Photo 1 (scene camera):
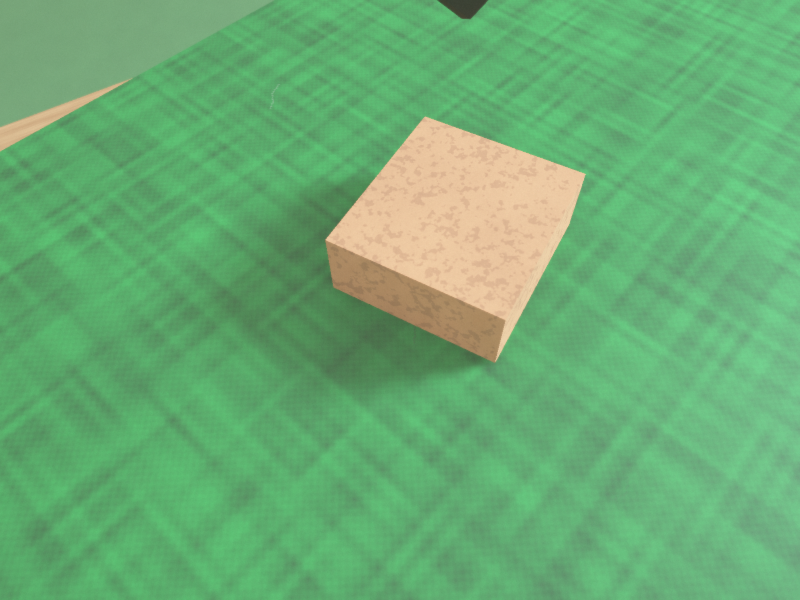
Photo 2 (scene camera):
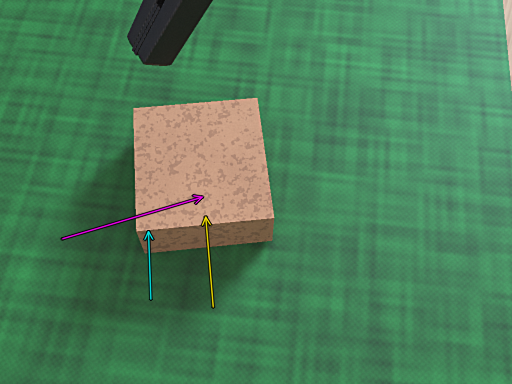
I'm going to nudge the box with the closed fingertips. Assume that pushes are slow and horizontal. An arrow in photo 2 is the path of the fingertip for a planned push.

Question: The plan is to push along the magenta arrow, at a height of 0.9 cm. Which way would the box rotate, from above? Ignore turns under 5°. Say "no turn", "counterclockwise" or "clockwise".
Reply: counterclockwise
